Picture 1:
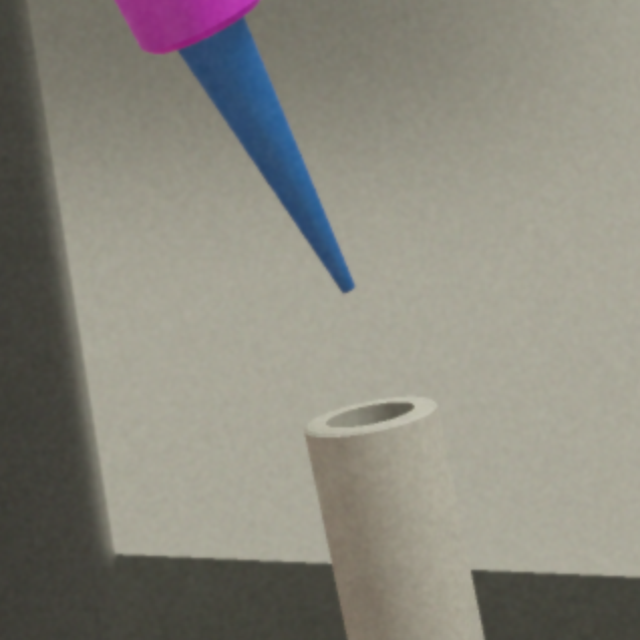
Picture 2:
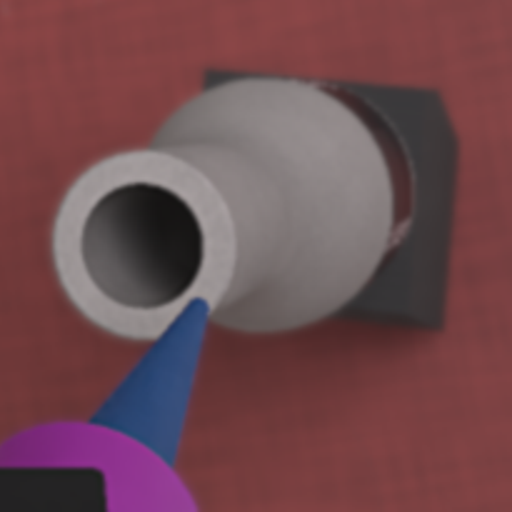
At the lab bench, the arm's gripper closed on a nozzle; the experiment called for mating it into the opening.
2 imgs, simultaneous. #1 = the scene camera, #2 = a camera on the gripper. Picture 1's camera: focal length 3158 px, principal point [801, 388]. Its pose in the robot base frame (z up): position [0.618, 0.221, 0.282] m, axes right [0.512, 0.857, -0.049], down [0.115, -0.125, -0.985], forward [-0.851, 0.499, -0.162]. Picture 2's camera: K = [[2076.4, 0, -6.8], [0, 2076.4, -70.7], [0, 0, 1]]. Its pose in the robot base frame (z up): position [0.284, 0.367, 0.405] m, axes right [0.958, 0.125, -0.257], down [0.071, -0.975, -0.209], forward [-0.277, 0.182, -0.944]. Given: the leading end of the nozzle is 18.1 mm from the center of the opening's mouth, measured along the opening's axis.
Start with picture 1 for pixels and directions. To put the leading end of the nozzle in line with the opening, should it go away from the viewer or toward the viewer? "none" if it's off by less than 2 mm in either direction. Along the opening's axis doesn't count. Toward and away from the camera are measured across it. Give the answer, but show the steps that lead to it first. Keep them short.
Picture 1: leading end at [349, 289], opening at [370, 414]
Picture 2: leading end at [198, 307], opening at [142, 245]
Let g be the gap along the axis, d the offset away from picture 1's camera, and s the offset to the right in picture 1
s ≈ 0.5 mm
In picture 1 it looks 15.7 mm out along the axis: 0.98 g + 0.21 d = 15.7
In picture 2 it looks 6.3 mm across the axis (down is positive): -0.72 d - 0.69 s = 6.3
Solving: g = 18.0 mm, d = -9.2 mm
Final answer: Away
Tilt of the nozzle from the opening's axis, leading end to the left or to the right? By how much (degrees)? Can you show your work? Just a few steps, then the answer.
Leading end at [349, 289]
30 mm back along its center line: [234, 78]
If it were straight, that would be at [300, 52]
The difference has a component of 69.4 px to the left
At about 8.35 px/mm, that's 69.4 / 8.35 = 8.3 mm
Its back end leans asin(8.3 / 30) = 16° that way, so its leading end points to the right
Final answer: Right, 16 degrees
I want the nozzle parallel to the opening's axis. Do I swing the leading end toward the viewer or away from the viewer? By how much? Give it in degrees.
Toward, 6 degrees
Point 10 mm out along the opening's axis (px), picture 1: [354, 339]
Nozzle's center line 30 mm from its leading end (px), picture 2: [113, 478]
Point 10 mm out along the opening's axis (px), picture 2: [118, 253]
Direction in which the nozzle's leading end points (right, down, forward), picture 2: [0.29, -0.22, 0.93]
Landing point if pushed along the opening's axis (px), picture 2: [233, 287]
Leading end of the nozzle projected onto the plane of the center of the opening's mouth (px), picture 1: [377, 429]
